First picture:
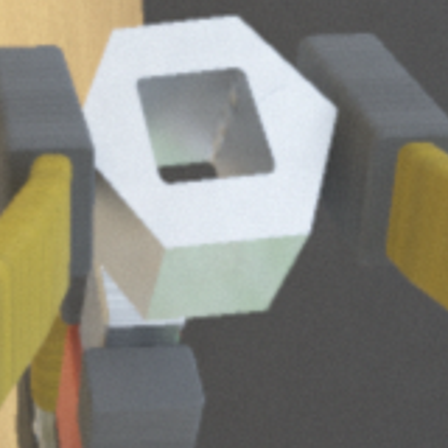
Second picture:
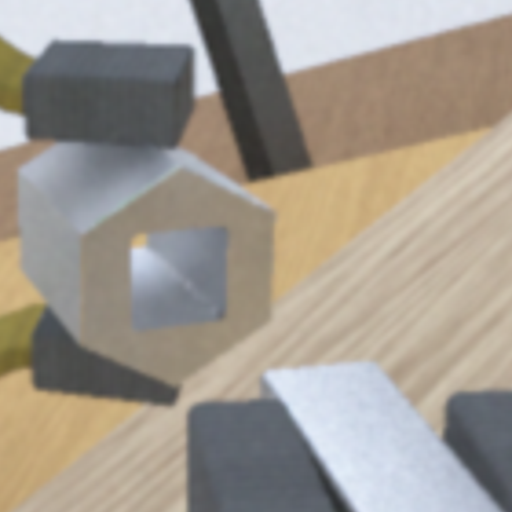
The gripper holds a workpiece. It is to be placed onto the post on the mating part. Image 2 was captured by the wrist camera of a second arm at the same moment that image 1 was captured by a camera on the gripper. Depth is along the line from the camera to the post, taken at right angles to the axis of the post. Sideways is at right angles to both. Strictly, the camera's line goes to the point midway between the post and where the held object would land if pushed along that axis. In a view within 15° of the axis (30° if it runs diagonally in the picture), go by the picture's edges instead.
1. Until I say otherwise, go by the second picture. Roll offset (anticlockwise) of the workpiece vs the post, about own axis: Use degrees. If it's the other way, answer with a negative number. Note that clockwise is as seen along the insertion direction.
2

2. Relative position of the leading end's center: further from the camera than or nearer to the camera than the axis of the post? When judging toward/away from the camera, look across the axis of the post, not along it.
nearer

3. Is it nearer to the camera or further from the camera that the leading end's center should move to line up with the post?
further

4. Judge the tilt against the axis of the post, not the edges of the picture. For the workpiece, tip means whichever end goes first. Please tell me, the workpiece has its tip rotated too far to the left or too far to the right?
Too far to the right.

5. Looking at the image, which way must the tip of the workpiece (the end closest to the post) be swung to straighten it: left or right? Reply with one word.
left

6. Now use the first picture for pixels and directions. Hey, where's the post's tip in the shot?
(137, 281)

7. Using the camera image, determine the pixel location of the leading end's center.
(178, 212)

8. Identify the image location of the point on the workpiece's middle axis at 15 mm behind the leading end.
(191, 168)

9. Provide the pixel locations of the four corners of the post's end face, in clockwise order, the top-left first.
(98, 250), (163, 247), (179, 314), (110, 317)

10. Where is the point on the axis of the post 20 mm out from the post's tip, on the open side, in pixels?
(151, 221)

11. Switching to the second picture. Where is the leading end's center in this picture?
(179, 278)

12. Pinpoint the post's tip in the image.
(314, 415)

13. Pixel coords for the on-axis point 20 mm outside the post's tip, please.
(253, 329)

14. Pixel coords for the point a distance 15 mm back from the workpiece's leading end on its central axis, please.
(137, 239)

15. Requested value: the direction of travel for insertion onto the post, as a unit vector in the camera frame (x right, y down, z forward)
[0.11, 0.30, -0.95]

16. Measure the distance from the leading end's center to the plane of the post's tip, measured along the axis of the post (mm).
33 mm

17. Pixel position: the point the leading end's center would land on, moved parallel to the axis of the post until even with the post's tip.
(264, 411)

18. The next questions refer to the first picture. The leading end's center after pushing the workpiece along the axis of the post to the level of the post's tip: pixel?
(151, 315)
